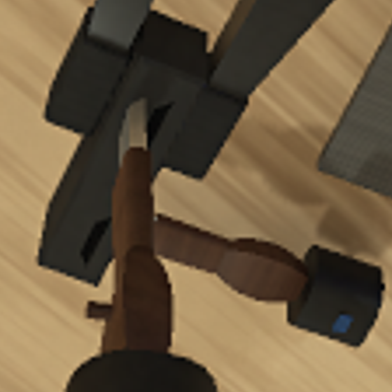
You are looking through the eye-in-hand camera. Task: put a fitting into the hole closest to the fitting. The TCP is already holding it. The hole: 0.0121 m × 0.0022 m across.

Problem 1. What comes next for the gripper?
Swing the fitting's back end 4.9° left and 6.2° toward the camera, pivoting on its tip. Twist it 9.6° clockwise, as seen from its back end. Shift the fitting 3.7 mm right and 1.1 mm away from the camera. Then guide it straight in.
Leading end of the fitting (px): (130, 122)
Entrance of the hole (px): (152, 127)
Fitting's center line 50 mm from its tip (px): (136, 370)
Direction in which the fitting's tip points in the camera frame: [-0.03, -0.54, 0.84]
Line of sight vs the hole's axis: 33.3°
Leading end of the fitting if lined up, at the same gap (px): (152, 130)
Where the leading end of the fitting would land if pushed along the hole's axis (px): (130, 119)
